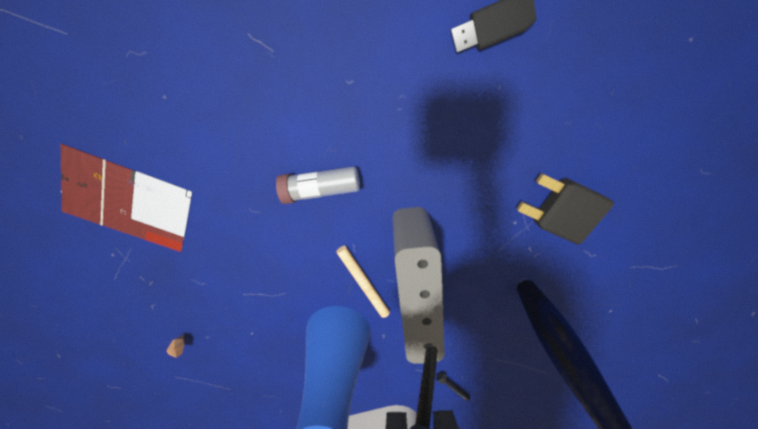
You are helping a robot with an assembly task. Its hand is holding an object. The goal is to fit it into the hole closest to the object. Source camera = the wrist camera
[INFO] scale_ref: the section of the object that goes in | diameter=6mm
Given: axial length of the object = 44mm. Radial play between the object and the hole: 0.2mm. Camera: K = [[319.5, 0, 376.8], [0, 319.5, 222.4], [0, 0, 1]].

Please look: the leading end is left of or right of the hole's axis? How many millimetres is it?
left, 1.3 mm
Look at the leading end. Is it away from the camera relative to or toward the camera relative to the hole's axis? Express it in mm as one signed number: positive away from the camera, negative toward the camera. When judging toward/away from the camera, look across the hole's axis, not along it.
-2.0
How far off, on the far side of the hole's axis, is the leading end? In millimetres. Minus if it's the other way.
-2.0
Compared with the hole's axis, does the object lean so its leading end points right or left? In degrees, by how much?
right, 13°
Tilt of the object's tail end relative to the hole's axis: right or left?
left
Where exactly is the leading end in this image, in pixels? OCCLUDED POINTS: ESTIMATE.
[431, 349]
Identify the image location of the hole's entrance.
[424, 294]
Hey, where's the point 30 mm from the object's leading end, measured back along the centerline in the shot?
[424, 408]
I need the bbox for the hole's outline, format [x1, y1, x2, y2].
[419, 290, 430, 298]
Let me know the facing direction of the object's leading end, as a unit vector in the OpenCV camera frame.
[0.25, -0.47, 0.85]
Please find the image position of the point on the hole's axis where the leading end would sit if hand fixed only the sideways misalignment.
[435, 351]
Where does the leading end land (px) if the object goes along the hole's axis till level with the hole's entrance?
[422, 292]
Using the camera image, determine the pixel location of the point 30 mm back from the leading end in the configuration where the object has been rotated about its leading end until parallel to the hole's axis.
[442, 408]
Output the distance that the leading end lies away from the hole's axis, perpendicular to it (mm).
2.4 mm
